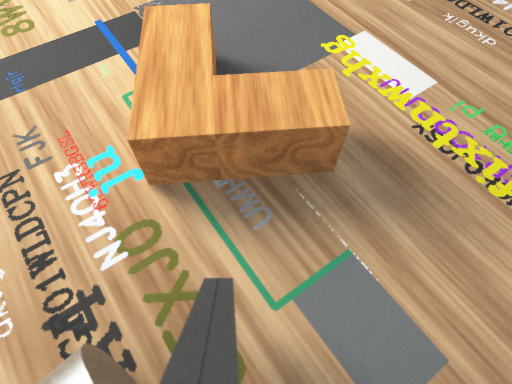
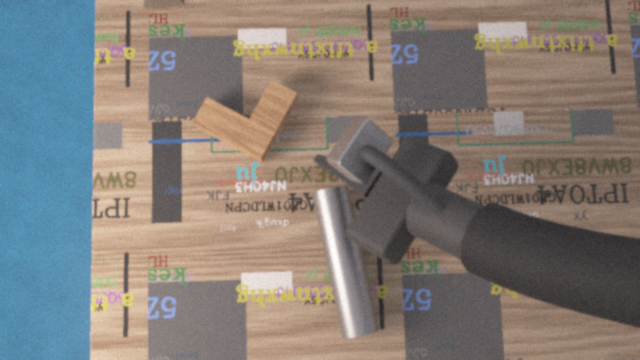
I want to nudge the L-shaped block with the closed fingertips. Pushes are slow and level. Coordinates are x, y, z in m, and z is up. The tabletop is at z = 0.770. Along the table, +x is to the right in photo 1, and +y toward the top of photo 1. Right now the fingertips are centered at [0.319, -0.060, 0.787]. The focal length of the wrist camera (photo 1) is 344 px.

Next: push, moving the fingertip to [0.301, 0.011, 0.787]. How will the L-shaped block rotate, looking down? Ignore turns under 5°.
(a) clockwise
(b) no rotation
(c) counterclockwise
a

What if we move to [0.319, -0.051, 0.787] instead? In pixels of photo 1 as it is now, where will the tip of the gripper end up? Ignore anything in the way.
[221, 258]
